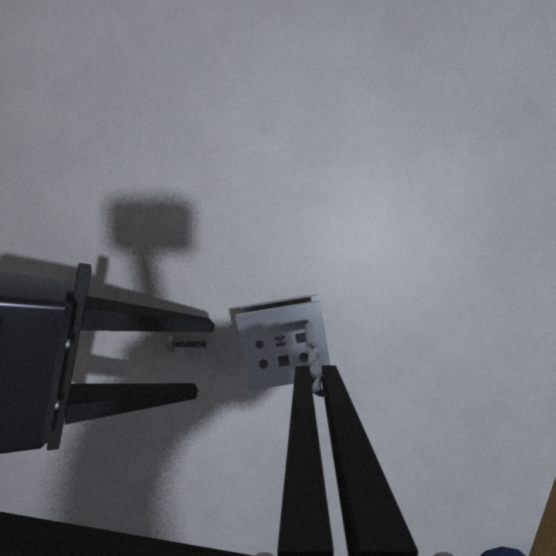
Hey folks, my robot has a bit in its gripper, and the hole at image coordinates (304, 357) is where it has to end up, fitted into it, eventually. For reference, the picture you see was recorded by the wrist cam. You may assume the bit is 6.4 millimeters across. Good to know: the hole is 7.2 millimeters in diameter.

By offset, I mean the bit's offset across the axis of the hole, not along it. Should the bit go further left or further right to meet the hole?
left
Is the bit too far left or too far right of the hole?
right
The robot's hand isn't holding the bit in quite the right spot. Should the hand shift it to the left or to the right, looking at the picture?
It should shift it to the left.
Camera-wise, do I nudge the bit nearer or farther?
farther
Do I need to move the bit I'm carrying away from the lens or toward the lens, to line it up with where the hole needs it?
I need to move it away from the lens.
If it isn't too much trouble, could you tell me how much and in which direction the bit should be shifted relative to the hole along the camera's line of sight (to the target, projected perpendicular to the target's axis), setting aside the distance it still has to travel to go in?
22.7 mm away from the camera
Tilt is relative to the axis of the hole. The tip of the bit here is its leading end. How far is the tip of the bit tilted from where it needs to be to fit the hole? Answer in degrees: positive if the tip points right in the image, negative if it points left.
+2°
